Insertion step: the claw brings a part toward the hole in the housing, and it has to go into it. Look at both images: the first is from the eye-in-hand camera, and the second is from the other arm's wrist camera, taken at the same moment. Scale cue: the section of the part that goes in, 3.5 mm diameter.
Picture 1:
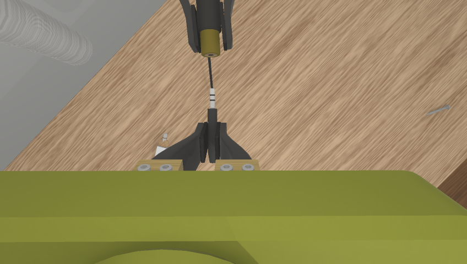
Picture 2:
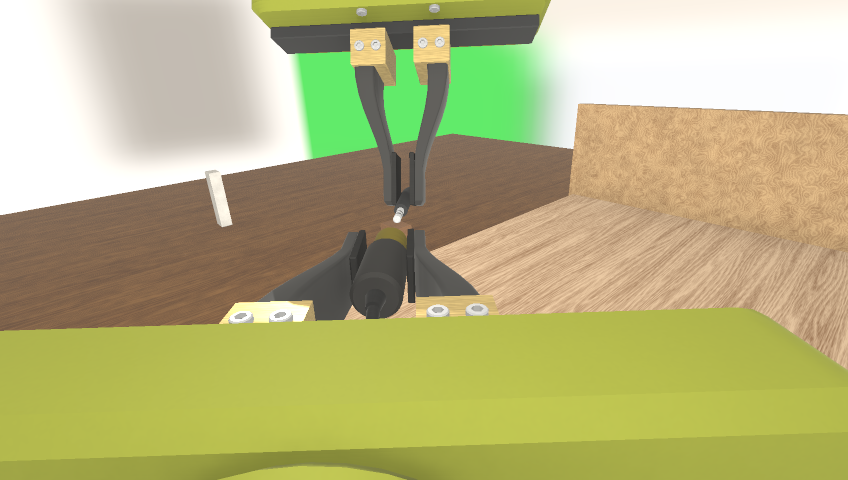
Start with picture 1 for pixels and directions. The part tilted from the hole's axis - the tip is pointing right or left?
Right
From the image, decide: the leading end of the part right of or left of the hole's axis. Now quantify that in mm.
0.2 mm left
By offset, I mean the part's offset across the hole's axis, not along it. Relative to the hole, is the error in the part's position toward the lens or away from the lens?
Toward the lens
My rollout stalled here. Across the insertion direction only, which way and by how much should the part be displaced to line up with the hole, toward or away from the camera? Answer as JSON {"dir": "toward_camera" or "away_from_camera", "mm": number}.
{"dir": "away_from_camera", "mm": 1.8}
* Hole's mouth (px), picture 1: [210, 55]
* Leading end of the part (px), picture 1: [212, 88]
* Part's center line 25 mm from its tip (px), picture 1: [212, 124]
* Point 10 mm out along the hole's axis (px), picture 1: [211, 69]
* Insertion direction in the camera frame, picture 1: [-0.05, -1.00, -0.06]
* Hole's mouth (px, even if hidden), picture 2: [391, 242]
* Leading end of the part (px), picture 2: [396, 219]
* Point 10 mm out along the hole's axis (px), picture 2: [393, 233]
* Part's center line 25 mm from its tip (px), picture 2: [403, 204]
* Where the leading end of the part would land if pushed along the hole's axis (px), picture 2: [391, 238]
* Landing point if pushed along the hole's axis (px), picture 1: [210, 54]
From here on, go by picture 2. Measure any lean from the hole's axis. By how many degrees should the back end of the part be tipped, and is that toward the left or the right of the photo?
3°, toward the left.
